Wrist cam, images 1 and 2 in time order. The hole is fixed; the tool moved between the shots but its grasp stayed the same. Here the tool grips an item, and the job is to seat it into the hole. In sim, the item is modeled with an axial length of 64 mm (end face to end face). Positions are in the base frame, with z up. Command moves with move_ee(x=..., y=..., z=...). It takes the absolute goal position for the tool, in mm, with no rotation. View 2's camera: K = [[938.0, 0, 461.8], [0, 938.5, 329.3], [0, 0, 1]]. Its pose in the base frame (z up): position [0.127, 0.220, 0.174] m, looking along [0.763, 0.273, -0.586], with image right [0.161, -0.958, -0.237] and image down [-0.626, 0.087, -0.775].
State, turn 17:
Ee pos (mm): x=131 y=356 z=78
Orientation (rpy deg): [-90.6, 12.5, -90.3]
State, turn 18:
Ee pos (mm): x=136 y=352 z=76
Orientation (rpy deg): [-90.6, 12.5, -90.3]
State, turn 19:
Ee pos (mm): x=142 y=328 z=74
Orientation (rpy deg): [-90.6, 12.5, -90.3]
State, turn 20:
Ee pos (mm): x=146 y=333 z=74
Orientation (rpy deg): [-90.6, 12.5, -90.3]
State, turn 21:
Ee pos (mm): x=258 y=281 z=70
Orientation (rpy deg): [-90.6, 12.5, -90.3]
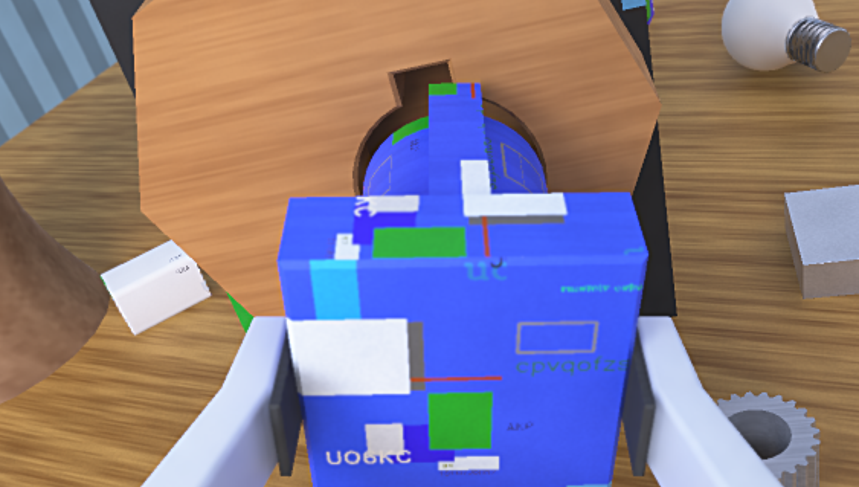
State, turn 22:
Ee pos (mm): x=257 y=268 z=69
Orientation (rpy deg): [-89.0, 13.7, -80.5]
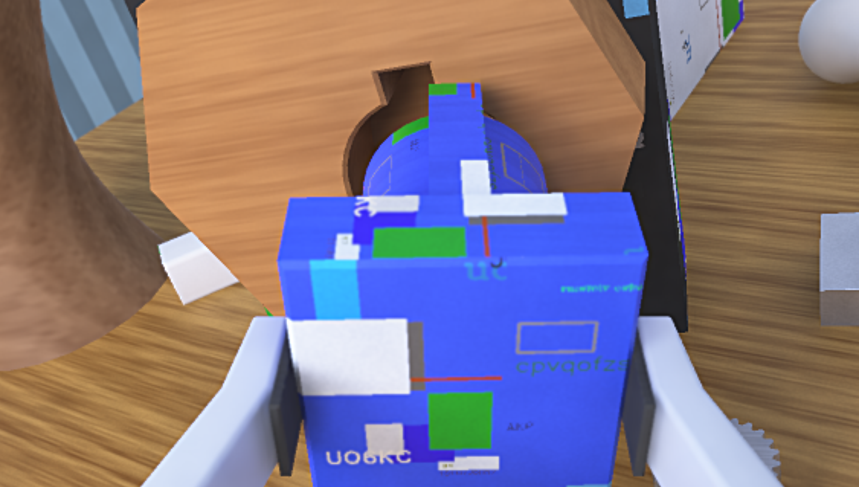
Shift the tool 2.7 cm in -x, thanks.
move_ee(x=230, y=268, z=69)
